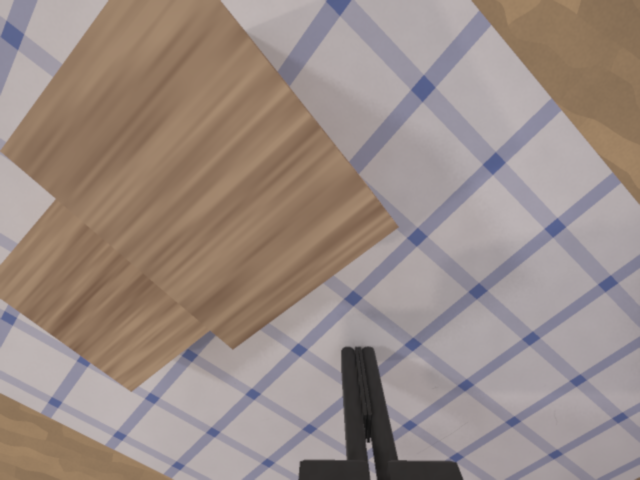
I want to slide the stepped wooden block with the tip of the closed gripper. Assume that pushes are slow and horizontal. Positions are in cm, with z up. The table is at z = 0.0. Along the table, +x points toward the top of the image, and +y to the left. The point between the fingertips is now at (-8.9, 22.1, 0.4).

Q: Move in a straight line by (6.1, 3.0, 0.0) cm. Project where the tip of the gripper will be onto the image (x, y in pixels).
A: (266, 196)

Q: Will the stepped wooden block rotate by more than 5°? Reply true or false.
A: true

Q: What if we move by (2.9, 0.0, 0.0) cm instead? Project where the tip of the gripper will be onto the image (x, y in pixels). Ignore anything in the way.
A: (361, 289)
